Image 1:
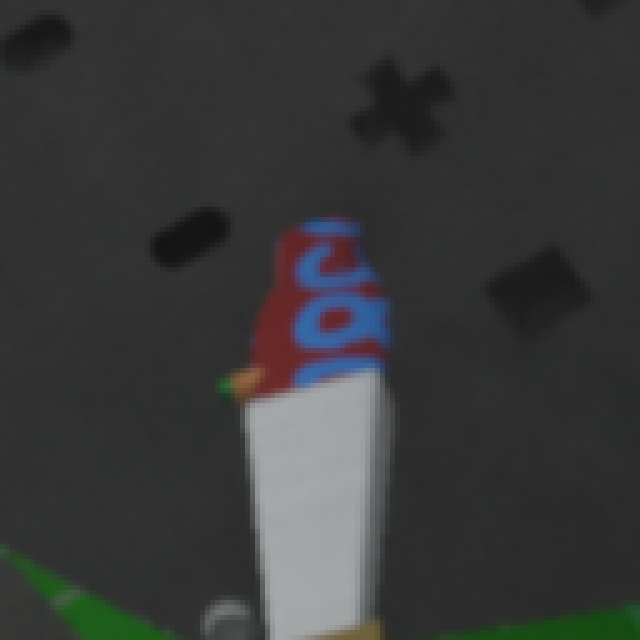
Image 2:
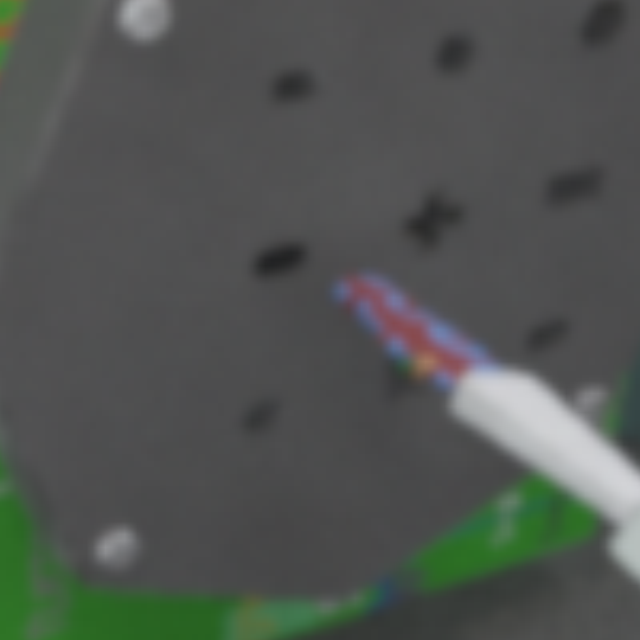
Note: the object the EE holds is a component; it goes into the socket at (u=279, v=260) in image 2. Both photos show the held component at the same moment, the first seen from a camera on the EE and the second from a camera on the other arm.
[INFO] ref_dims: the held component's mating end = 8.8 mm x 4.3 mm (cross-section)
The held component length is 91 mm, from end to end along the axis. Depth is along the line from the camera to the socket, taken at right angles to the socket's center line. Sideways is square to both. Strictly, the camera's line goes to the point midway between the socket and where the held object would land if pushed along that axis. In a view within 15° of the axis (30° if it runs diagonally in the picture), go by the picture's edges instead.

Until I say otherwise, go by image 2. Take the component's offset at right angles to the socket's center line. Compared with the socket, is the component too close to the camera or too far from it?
Too far

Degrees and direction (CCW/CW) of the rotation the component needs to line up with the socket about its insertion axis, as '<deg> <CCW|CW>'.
16 CCW
